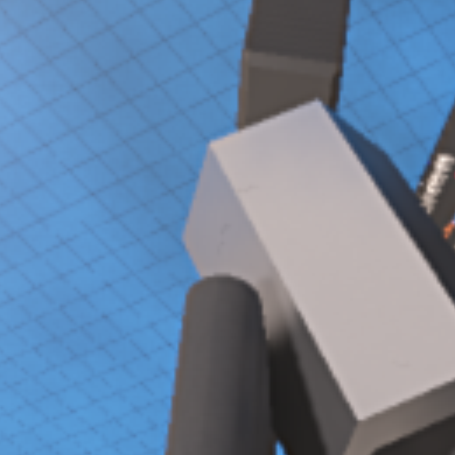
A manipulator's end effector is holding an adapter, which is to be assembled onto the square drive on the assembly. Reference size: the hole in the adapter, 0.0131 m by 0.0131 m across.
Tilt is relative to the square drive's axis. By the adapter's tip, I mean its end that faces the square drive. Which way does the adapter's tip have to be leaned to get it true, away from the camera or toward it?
Toward
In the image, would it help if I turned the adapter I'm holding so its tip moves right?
Yes
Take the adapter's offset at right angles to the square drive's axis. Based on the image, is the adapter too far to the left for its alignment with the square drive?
No
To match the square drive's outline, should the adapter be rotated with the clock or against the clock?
with
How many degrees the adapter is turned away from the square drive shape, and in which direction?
18° counterclockwise
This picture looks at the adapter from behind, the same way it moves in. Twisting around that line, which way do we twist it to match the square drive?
Clockwise.
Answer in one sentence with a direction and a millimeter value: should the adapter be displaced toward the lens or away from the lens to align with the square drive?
It should be displaced 1 mm away from the lens.
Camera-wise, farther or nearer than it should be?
Nearer
